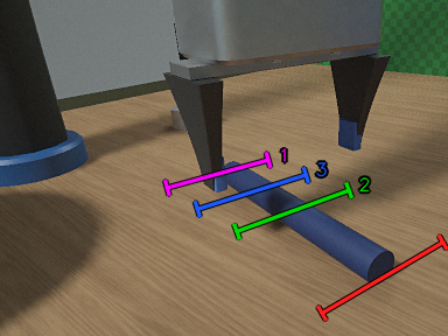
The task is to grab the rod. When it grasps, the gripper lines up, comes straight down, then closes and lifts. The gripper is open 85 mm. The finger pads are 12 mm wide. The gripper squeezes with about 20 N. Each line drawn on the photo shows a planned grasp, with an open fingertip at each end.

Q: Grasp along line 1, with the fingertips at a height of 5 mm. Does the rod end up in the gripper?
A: No
